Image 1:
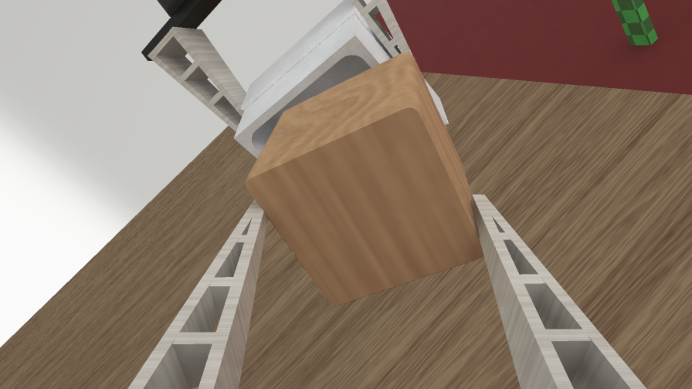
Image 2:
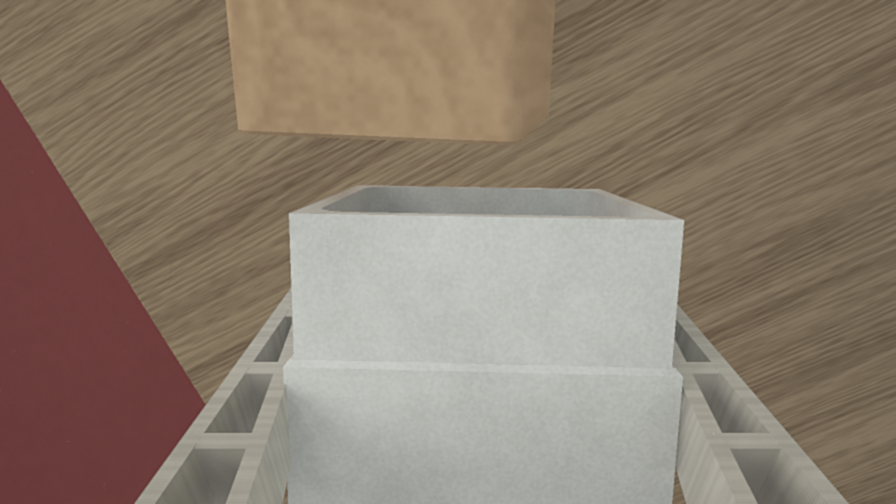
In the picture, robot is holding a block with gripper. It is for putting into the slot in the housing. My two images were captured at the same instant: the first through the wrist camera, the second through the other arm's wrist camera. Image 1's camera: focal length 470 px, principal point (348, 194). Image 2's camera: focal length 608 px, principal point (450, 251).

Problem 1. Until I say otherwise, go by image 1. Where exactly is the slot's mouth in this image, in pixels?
(345, 145)
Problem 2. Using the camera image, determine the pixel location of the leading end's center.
(374, 144)
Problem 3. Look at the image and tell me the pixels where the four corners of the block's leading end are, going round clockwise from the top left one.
(280, 114), (409, 51), (464, 173), (345, 219)
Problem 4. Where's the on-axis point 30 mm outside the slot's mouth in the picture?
(345, 187)
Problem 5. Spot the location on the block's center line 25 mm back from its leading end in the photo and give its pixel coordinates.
(371, 175)
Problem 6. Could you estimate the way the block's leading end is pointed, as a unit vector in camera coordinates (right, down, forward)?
[0.08, -0.51, 0.85]
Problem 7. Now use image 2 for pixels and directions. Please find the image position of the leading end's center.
(412, 124)
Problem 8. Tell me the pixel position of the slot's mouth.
(480, 198)
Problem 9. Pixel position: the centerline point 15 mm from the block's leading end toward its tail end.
(412, 50)
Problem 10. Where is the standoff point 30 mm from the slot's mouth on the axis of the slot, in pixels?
(484, 56)
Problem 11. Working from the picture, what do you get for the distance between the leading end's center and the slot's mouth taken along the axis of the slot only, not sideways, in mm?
15.7
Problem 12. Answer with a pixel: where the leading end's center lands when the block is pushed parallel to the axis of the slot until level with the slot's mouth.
(412, 197)
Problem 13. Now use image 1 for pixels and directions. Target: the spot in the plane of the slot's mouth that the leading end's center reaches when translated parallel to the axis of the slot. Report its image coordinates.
(372, 124)
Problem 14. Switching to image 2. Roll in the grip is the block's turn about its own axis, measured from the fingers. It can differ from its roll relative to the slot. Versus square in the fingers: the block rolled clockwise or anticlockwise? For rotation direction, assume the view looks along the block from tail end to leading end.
anticlockwise
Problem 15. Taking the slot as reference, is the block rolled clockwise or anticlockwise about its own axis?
clockwise
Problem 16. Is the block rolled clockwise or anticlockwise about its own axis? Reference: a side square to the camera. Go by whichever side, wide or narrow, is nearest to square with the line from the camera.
clockwise
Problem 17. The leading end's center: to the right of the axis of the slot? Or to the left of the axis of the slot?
left
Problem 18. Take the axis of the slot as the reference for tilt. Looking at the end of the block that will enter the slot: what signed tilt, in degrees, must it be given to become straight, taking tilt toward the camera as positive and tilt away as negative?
8°
